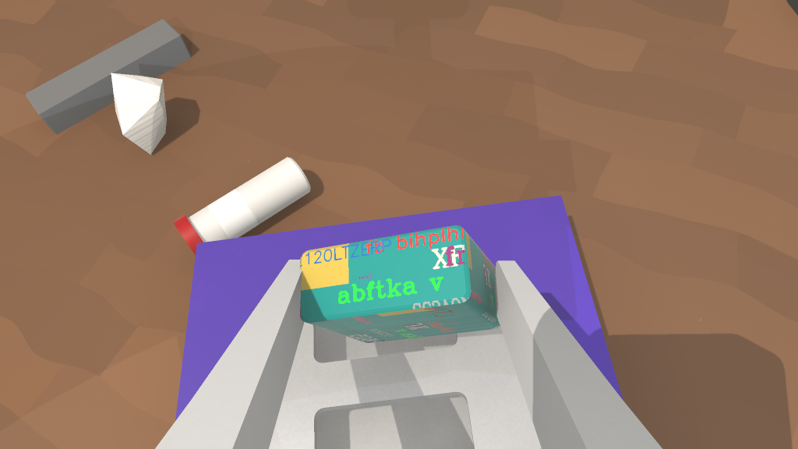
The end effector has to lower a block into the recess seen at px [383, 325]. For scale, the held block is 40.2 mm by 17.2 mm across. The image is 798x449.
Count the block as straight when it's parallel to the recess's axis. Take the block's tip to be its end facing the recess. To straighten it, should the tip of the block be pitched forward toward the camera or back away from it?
The tip should be pitched forward toward the camera.
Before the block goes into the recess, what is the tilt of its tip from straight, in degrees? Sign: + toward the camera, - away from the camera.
-11°
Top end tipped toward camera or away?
toward
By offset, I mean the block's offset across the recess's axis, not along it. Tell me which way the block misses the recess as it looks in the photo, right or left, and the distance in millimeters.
Right, 13.5 millimeters
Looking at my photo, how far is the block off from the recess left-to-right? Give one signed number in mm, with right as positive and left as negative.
+13.5 mm
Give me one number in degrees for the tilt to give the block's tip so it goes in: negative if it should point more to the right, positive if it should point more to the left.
+17°
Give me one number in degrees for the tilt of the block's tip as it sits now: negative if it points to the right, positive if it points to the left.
-17°
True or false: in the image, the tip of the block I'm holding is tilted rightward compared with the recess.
True
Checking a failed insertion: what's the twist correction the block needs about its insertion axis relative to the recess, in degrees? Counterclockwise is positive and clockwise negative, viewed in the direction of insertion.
5°
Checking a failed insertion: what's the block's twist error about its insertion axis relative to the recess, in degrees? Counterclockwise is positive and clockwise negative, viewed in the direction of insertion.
-5°
